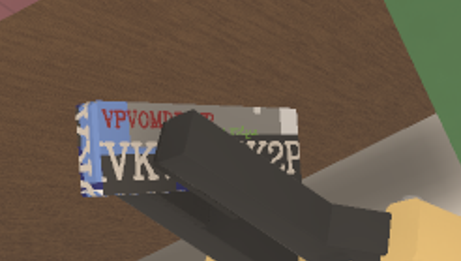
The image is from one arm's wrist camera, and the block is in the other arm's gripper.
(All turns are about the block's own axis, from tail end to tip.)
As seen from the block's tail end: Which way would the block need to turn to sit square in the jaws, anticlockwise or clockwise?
Clockwise

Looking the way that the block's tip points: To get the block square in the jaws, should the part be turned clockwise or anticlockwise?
Clockwise
